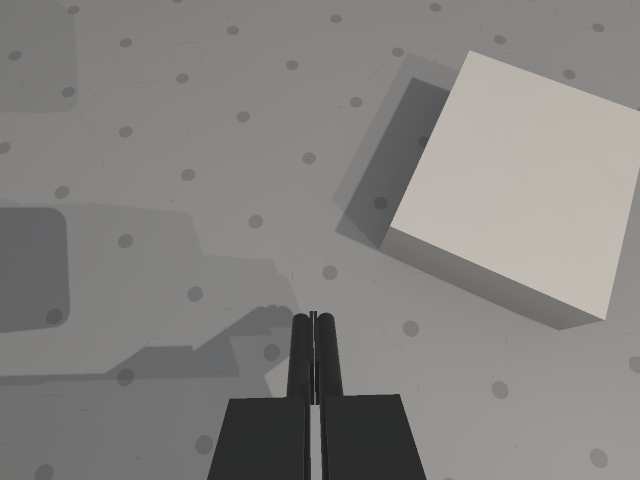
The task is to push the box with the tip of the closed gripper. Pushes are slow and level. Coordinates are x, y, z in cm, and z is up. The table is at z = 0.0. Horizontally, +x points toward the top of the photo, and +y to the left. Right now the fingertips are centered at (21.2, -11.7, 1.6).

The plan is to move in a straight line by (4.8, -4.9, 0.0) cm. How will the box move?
It slides, and turns clockwise by about 10° (seen from above).

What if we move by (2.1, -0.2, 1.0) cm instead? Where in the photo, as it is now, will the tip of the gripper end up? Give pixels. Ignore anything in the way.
(322, 259)

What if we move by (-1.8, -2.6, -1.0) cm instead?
(393, 391)

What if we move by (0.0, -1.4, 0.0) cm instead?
(358, 331)

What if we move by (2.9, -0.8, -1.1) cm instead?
(337, 254)
